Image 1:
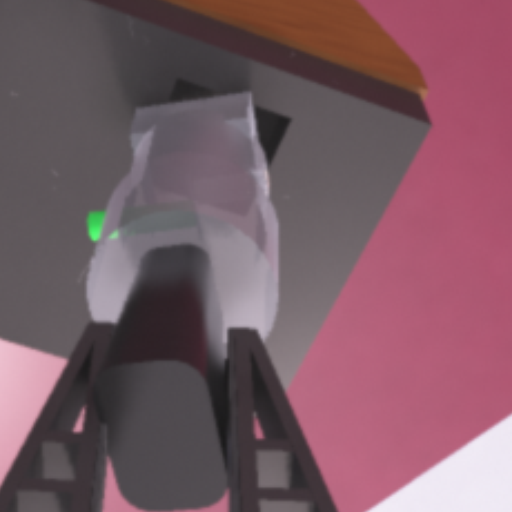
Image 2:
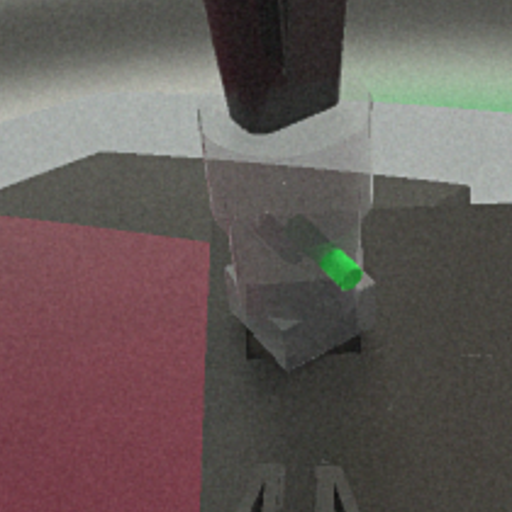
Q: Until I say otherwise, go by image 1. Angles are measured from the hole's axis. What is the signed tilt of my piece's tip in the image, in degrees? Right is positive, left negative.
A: 3°

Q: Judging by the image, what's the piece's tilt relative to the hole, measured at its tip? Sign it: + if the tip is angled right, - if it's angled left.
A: 3°

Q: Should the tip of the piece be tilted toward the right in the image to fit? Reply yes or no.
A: no

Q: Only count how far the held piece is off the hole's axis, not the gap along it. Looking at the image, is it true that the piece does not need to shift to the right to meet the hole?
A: No

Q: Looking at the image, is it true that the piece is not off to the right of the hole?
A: Yes

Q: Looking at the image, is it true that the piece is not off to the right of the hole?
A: Yes

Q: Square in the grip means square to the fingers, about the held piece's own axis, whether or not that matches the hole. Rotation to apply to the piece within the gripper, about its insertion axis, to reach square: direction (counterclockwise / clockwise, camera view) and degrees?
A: clockwise, 13°

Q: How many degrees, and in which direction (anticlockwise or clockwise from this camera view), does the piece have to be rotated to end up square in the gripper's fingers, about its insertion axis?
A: 13°, clockwise

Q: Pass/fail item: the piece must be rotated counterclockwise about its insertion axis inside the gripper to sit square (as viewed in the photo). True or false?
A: False

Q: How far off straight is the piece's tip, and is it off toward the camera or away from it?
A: 2°, away from the camera

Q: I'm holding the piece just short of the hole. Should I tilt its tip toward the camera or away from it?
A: Toward the camera.

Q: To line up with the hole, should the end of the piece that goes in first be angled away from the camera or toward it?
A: toward

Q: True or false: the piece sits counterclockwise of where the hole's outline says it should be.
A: True.

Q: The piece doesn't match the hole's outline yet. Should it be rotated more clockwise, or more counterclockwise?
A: It should be rotated more clockwise.
